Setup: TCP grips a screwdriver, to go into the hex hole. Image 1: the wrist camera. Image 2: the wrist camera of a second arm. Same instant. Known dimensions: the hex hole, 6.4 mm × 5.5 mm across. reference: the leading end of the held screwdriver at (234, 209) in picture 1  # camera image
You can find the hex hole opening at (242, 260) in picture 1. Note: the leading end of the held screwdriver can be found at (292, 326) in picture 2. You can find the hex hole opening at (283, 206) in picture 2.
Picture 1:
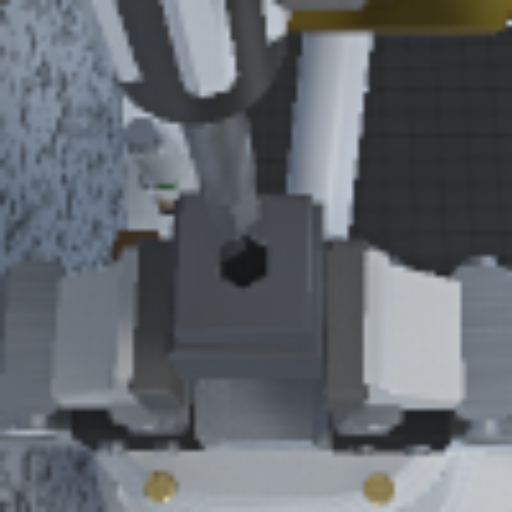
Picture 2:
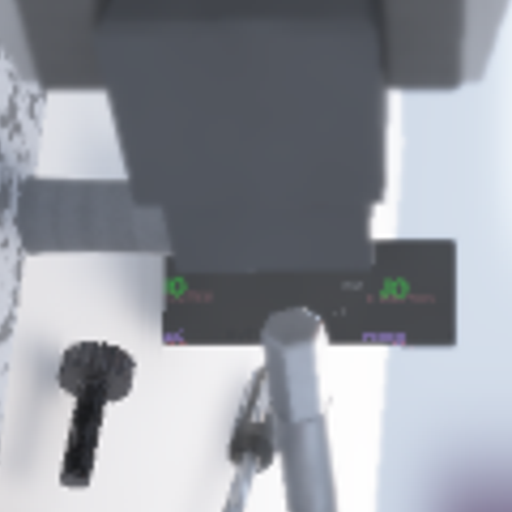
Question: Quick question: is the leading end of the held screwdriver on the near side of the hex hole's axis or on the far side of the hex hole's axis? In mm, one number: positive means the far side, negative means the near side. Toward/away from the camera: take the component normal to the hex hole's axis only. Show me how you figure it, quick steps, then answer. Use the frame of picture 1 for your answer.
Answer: Picture 1: tip at (234, 209), hex hole at (242, 260)
Picture 2: tip at (292, 326), hex hole at (283, 206)
Let g be the gap along the axis, d the offset away from picture 1's camera, and s the offset to the right in picture 1
s ≈ 0.5 mm
In picture 1 it looks 5.5 mm out along the axis: 0.25 g + 0.97 d - 0.01 s = 5.5
In picture 2 it looks 10.7 mm out along the axis: 0.75 g + 0.6 d + 0.28 s = 10.7
Solving: g = 12.0 mm, d = 2.6 mm
Final answer: +2.6
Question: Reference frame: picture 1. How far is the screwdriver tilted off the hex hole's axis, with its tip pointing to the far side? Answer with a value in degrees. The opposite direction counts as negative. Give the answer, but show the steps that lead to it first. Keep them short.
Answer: Tip at (234, 209)
30 mm back along its center line: (209, 100)
If it were straight, that would be at (210, 111)
The difference has a component of 11.5 px to the far side
At about 10.91 px/mm, that's 11.5 / 10.91 = 1.1 mm
Its back end leans asin(1.1 / 30) = 2° that way, so its tip points to the near side
Final answer: -2
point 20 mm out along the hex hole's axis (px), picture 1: (230, 212)
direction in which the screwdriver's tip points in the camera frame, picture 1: [0.00, 0.31, 0.95]
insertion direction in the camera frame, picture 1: [-0.01, 0.28, 0.96]
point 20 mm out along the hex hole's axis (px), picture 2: (304, 362)
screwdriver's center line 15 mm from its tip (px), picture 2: (305, 433)
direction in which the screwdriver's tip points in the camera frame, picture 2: [-0.01, -0.73, -0.68]
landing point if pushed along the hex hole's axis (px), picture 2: (278, 227)
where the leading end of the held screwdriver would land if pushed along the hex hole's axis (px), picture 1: (241, 238)
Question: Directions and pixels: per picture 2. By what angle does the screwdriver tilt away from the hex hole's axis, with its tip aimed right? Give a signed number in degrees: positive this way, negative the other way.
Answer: +1
